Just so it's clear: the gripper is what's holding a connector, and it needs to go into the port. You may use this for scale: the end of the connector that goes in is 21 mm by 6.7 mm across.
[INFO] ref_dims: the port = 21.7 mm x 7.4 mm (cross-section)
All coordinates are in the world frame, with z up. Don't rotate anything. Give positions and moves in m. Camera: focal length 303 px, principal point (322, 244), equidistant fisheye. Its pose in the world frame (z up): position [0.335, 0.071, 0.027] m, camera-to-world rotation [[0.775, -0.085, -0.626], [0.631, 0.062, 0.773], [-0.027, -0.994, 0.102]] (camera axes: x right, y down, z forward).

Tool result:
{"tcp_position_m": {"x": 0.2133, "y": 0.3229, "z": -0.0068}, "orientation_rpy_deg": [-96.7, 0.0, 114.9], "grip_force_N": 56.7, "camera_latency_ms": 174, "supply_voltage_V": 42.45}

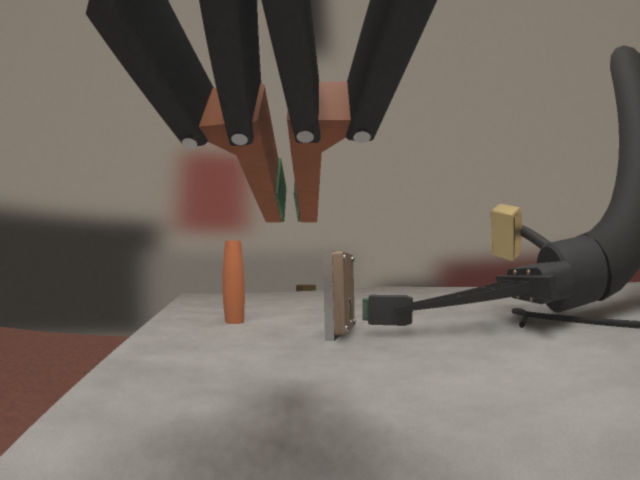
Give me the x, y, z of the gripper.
{"x": 0.2133, "y": 0.3229, "z": -0.0068}
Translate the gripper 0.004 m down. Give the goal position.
{"x": 0.2133, "y": 0.3229, "z": -0.0108}
